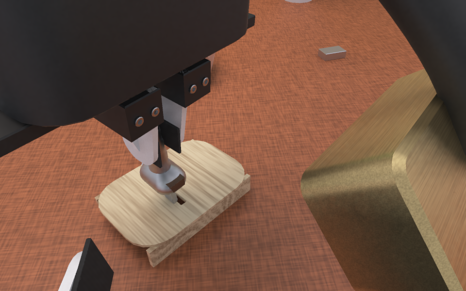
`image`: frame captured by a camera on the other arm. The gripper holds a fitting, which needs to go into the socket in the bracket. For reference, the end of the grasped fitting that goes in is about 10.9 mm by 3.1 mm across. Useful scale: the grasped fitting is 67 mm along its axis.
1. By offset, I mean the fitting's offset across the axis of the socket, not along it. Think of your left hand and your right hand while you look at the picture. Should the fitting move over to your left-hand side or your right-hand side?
It should move over to the right-hand side.
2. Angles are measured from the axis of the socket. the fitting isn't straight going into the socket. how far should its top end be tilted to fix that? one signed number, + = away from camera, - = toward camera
+3°
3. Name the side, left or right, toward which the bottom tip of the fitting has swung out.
right
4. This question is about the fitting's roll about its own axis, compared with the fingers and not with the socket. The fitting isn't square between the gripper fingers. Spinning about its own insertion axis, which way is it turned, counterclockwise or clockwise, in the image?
clockwise
